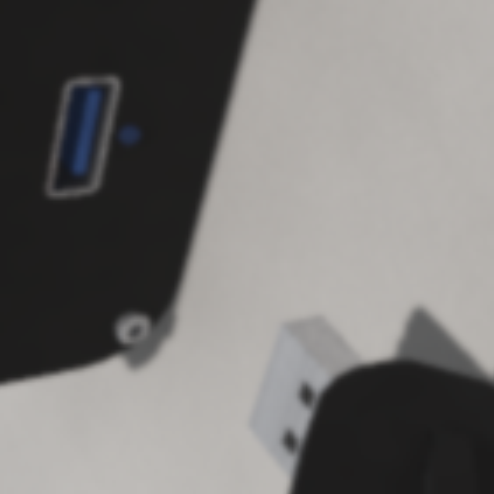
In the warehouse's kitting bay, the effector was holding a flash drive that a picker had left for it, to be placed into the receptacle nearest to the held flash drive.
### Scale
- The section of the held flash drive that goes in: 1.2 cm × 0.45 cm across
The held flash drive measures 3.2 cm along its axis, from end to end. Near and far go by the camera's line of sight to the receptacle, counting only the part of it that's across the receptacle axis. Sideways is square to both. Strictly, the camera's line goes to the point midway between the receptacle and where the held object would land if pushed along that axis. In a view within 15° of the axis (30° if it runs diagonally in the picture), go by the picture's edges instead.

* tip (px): [282, 370]
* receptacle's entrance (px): [82, 138]
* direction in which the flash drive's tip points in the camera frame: [-0.59, -0.65, 0.48]
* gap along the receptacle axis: 36 mm
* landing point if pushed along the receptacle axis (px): [82, 138]
